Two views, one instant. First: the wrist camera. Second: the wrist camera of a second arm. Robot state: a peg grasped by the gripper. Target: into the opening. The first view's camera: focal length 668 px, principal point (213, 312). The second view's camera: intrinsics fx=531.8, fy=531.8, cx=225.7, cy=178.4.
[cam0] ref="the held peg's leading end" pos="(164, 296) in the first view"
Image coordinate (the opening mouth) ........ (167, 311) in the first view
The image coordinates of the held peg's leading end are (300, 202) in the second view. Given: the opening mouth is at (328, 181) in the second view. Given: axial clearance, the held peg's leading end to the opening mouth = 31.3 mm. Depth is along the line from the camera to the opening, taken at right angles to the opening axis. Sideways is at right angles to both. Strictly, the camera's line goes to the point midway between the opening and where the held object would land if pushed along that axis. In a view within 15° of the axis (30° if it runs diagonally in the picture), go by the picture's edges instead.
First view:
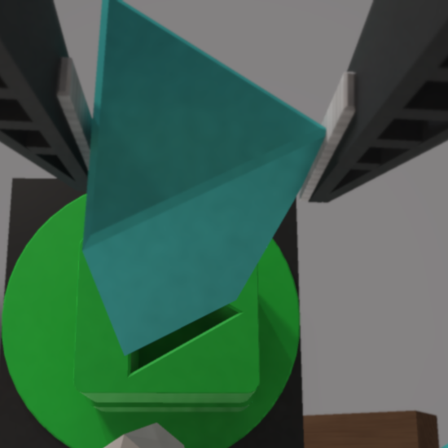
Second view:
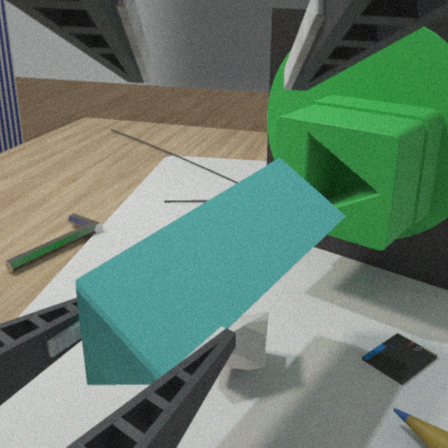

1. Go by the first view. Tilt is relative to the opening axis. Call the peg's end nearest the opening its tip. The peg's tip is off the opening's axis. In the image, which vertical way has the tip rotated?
Up

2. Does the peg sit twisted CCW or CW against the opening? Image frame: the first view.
It sits twisted 2° CW.

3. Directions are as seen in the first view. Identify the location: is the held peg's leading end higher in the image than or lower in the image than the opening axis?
Lower

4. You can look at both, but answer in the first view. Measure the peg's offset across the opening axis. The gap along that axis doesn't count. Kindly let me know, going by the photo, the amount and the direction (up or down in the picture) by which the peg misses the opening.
Down, 2 mm

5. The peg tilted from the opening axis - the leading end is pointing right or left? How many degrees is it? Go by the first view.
Left, 3 deg

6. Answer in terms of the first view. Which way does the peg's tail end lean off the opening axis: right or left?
Right

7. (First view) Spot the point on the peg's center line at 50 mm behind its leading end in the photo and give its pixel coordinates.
(166, 259)

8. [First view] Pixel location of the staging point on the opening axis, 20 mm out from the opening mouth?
(165, 299)

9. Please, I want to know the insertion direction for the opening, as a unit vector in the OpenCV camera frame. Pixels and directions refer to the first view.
[-0.03, 0.22, 0.97]

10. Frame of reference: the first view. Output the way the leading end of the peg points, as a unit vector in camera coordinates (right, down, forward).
[-0.08, 0.18, 0.98]

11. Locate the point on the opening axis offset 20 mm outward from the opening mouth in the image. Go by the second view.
(311, 192)

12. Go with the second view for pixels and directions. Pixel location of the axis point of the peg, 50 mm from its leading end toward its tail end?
(247, 242)

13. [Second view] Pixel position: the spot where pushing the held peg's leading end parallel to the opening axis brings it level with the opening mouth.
(328, 184)

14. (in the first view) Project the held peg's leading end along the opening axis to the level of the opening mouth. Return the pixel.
(168, 316)
